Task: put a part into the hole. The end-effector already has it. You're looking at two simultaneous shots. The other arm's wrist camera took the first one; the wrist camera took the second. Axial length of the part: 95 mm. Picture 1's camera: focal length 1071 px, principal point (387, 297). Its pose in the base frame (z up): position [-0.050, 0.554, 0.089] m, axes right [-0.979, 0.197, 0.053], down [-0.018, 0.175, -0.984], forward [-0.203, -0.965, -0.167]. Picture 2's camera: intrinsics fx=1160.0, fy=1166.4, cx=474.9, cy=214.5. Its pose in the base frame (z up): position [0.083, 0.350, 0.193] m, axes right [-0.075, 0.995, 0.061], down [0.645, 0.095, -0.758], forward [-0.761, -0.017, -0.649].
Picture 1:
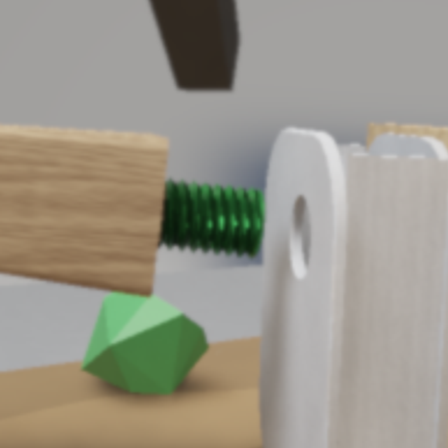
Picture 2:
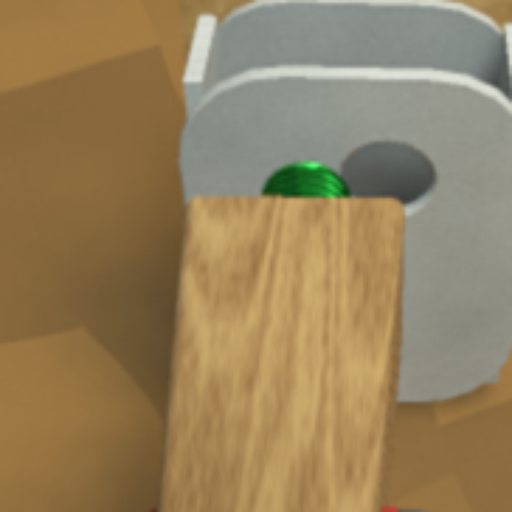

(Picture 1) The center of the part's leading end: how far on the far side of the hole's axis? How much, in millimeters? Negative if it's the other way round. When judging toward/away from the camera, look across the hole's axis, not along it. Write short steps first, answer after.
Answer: Picture 1: tip at (257, 224), hole at (300, 236)
Picture 2: tip at (306, 198), hole at (387, 180)
Let g be the gap along the axis, d the offset away from picture 1's camera, and s the offset downward in picture 1
s ≈ -2.6 mm
In picture 1 it looks 9.5 mm out along the axis: 0.97 g + 0.24 d = 9.5
In picture 2 it looks -13.8 mm across the axis (right is positive): -0.99 d + 0.11 s = -13.8
Solving: g = 6.4 mm, d = 13.7 mm
So: +13.7

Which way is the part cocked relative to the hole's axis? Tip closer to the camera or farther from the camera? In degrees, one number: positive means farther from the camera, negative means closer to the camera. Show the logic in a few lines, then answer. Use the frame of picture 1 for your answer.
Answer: If it were straight, the part would be seen about 78° from end-on
It's seen about 77° from end-on
Its rear end leans 78 - 77 = 1° closer to the camera, so its tip points farther from the camera
So: +1

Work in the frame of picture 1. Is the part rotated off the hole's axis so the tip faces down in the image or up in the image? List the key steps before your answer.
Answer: Tip at (257, 224)
50 mm back along its center line: (18, 197)
If it were straight, that would be at (17, 219)
The difference has a component of 21.7 px up in the image
At about 4.89 px/mm, that's 21.7 / 4.89 = 4.4 mm
Its rear end leans asin(4.4 / 50) = 5° that way, so its tip points down in the image
So: Down

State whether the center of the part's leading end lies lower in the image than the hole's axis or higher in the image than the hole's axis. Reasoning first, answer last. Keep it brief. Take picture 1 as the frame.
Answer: Tip at (257, 224), hole at (300, 236)
Gap along the axis ≈ 6.3 mm
Pushed straight in, it lands at (285, 224)
Its miss has a component of 12.0 px up in the image
Scale that way ≈ 4.62 px/mm
Offset = 12.0 / 4.62 = 2.6 mm
So: Higher

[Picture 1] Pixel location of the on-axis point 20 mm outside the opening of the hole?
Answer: (205, 235)

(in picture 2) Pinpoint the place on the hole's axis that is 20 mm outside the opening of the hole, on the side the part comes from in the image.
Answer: (386, 257)

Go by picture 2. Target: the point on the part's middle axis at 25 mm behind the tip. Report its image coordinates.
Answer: (298, 290)

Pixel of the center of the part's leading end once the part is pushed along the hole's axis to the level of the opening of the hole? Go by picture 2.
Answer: (308, 174)

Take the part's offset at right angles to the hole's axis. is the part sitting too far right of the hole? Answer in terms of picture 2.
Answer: no

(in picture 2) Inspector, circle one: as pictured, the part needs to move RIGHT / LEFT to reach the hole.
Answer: Right

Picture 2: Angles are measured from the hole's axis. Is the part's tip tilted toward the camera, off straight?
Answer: No.

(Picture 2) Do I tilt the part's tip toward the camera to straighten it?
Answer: Yes.
